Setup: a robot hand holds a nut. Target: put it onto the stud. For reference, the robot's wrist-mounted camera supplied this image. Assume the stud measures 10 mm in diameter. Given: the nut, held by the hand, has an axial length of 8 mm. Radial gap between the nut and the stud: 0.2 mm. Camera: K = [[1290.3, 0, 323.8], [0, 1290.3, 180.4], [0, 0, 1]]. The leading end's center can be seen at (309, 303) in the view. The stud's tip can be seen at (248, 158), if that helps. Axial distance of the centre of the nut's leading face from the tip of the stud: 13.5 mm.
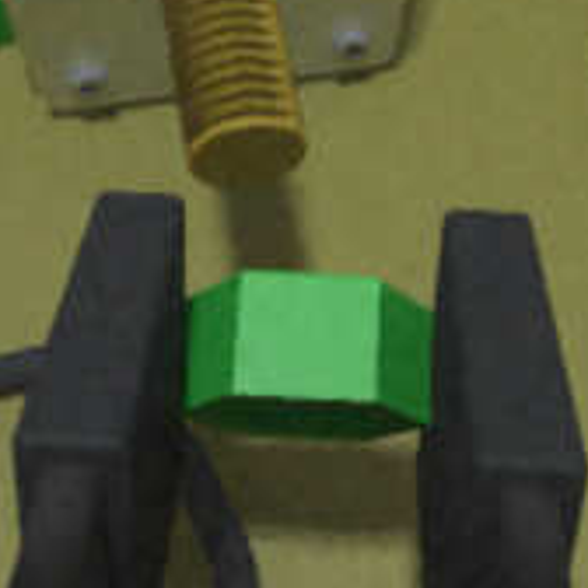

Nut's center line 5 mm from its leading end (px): (305, 371)
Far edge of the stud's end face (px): (254, 189)
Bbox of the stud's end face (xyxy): [187, 124, 307, 191]
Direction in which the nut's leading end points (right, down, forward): [0.05, -0.93, 0.36]
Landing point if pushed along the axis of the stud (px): (278, 149)
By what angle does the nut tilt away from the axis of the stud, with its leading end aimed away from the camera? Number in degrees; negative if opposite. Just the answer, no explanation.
-9
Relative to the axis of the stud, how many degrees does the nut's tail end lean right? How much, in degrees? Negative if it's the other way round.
-14
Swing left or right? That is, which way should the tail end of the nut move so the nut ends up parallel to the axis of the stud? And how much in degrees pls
14° right
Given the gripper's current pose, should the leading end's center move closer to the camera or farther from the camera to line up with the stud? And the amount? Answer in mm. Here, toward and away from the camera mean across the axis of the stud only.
0.5 mm farther
